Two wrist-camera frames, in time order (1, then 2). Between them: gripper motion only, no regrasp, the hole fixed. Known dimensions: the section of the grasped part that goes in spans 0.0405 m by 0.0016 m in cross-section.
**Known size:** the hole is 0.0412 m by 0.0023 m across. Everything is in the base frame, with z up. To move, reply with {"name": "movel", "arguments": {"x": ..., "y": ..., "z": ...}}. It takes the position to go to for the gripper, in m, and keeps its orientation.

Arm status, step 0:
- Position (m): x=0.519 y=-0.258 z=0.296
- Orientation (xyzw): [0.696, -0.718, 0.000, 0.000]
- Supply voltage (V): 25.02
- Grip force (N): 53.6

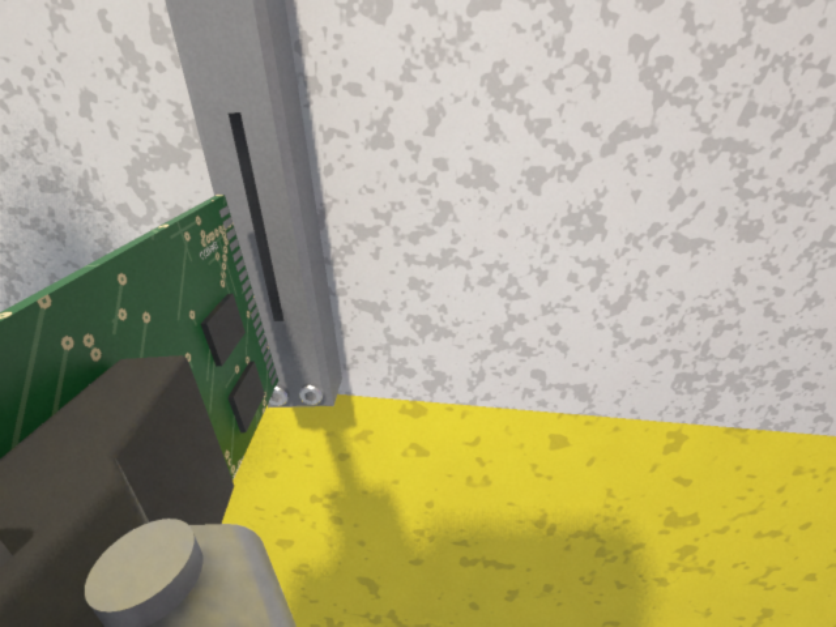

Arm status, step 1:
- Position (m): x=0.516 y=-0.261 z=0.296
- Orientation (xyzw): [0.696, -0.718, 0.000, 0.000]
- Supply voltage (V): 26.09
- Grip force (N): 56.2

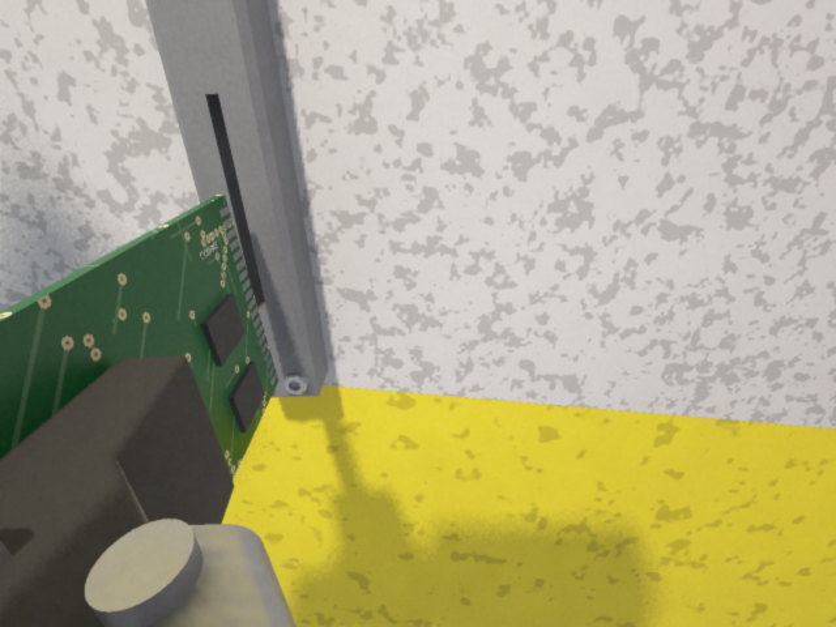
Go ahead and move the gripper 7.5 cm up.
{"name": "movel", "arguments": {"x": 0.516, "y": -0.261, "z": 0.371}}
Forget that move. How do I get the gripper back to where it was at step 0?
{"name": "movel", "arguments": {"x": 0.519, "y": -0.258, "z": 0.296}}
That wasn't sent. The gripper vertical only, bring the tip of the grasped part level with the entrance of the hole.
{"name": "movel", "arguments": {"x": 0.516, "y": -0.261, "z": 0.290}}
